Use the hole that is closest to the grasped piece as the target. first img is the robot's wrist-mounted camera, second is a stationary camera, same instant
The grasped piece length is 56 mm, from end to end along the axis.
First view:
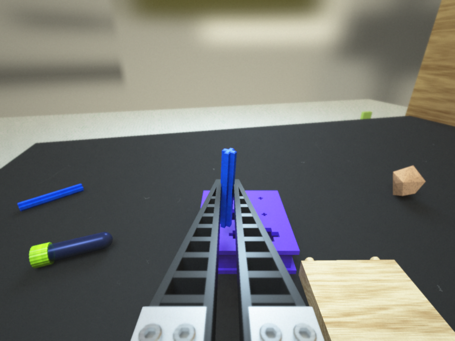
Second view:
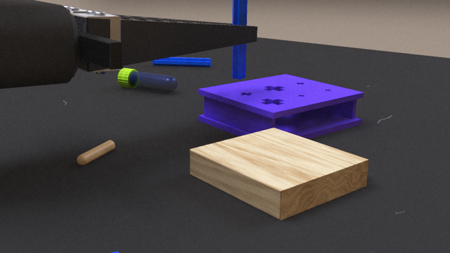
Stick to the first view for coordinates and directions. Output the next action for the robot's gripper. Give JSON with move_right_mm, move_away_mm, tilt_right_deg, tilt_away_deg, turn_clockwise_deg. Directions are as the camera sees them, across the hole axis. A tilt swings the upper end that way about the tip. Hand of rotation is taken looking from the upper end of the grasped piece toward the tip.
{"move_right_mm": 7.0, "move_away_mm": 0.3, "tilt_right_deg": -3, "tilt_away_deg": 2, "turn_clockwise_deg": -25}
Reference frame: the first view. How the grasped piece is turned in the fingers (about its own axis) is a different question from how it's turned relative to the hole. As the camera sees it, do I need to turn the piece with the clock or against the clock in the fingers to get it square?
against
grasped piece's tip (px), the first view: [225, 224]
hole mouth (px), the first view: [235, 234]
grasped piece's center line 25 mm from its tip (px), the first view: [226, 194]
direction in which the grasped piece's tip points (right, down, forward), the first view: [-0.05, 0.88, 0.46]
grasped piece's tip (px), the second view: [238, 78]
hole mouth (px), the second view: [245, 93]
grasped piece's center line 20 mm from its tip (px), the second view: [239, 46]
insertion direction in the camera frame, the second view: [-0.01, 0.95, 0.30]
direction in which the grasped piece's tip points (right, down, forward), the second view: [-0.01, 0.93, 0.36]
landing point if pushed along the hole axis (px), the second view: [238, 91]
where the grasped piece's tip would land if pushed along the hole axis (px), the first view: [225, 234]
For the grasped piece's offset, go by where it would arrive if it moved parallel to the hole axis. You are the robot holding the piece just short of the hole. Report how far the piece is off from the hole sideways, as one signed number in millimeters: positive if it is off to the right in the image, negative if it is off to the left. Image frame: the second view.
-4.7 mm
